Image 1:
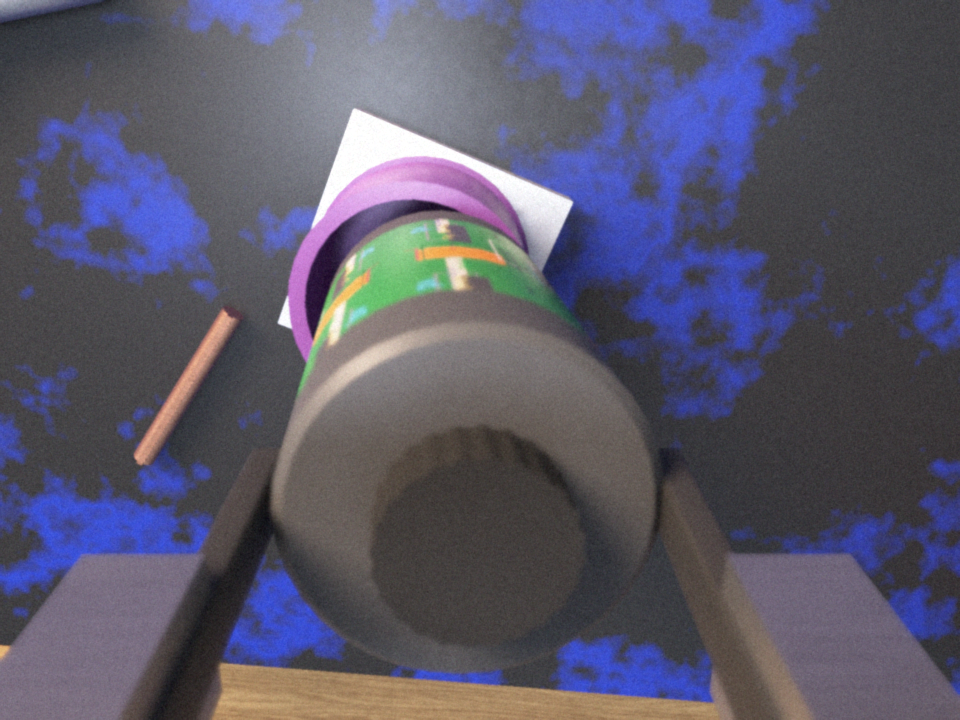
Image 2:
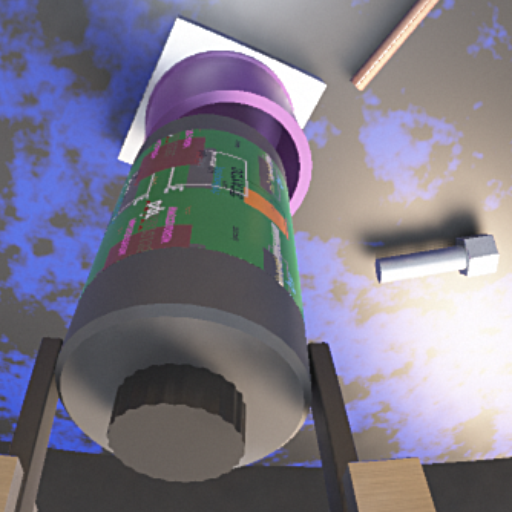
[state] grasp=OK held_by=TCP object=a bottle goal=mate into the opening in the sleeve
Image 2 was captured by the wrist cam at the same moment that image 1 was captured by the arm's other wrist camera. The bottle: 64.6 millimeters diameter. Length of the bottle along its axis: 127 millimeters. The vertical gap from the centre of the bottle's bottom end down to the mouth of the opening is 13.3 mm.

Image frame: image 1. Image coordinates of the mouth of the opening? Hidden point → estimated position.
(412, 307)
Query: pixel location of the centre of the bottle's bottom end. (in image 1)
(437, 320)
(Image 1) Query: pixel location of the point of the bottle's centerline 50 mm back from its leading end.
(447, 379)
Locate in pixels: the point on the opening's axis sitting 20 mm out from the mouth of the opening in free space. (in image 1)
(407, 325)
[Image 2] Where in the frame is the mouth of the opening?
(226, 172)
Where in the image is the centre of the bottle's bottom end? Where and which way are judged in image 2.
(207, 185)
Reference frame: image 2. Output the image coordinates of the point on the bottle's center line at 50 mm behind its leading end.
(199, 255)
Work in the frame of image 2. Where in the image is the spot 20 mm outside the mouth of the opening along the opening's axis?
(228, 195)
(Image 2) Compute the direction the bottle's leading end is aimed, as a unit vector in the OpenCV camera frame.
[0.10, -0.53, 0.84]
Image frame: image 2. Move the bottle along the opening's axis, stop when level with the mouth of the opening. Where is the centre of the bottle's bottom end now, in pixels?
(207, 171)
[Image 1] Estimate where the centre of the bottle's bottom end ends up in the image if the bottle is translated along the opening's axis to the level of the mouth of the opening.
(439, 308)
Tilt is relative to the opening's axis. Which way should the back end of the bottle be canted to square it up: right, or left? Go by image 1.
It should be canted left.
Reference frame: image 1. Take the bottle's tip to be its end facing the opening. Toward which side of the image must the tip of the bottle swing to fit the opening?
Right
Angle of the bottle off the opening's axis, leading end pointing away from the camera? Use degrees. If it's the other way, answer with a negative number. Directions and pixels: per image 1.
1
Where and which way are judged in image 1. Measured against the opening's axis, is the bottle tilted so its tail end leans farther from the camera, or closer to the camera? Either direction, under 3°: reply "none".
none
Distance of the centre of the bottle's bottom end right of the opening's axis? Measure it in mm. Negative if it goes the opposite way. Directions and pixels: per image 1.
8.3
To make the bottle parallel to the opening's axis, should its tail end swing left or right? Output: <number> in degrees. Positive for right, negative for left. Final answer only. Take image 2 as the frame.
5
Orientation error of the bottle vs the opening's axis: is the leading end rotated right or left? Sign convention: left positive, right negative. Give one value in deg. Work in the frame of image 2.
-5
